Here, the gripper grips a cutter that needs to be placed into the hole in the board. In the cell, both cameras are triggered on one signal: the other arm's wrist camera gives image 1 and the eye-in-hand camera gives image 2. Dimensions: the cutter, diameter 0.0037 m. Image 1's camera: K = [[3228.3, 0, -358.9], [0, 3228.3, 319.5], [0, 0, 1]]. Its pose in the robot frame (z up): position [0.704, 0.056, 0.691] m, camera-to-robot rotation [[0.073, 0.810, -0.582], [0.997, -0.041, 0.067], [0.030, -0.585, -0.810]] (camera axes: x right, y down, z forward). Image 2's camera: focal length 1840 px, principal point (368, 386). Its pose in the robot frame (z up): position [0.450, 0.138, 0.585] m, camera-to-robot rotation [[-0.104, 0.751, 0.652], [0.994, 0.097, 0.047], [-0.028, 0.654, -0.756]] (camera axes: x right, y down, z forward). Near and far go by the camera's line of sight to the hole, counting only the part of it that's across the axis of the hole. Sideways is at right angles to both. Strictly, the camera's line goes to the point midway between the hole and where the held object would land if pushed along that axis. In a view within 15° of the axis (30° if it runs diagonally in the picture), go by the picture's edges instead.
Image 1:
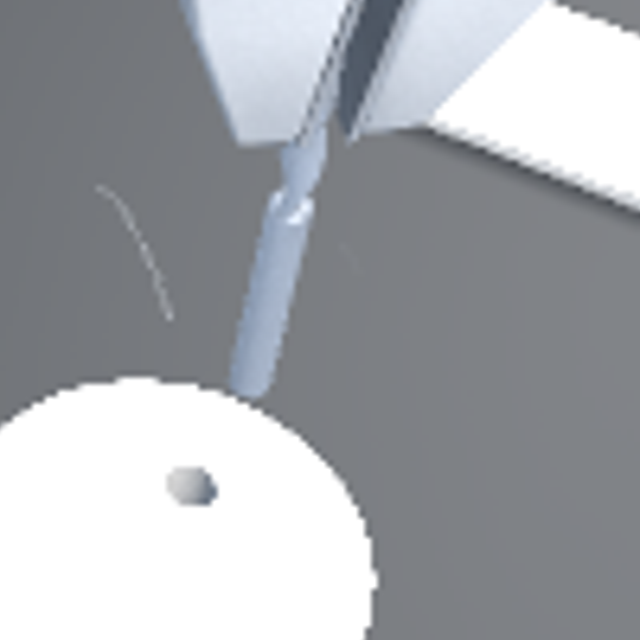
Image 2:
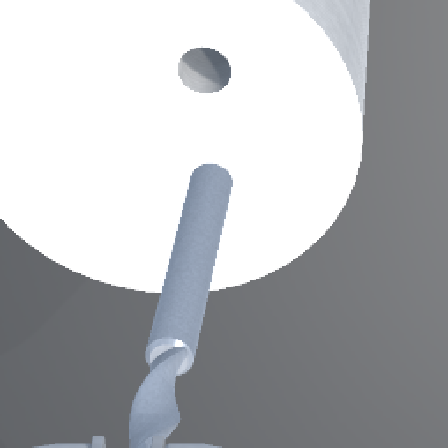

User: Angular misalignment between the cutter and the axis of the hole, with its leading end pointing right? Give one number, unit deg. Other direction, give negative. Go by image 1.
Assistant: 3

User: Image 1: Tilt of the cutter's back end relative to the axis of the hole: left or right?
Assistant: left

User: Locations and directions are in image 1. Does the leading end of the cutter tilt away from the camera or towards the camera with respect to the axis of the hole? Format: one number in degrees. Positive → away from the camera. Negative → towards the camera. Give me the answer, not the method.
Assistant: -1

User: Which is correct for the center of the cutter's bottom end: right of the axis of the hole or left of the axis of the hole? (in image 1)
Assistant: right

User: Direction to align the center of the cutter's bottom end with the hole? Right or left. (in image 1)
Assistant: left
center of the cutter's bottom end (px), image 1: (248, 384)
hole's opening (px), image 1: (190, 486)
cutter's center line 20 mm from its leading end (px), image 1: (281, 245)
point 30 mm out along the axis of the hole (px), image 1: (248, 299)
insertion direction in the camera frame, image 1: [-0.03, 0.59, 0.81]
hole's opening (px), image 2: (204, 70)
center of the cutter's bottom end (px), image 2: (212, 179)
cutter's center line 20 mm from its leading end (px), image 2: (179, 315)
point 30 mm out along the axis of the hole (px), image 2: (169, 262)
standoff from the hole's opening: 17.2 mm
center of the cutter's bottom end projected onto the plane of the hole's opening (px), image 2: (229, 75)
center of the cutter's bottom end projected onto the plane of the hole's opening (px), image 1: (215, 487)
